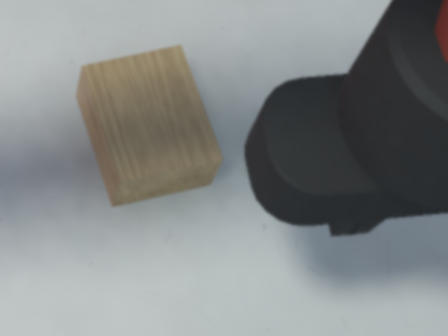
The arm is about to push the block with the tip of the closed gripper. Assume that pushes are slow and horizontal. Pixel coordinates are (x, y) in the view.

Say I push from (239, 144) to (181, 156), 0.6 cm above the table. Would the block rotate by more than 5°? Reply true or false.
true

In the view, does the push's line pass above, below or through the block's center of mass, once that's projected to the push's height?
Below it

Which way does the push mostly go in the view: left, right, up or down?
left
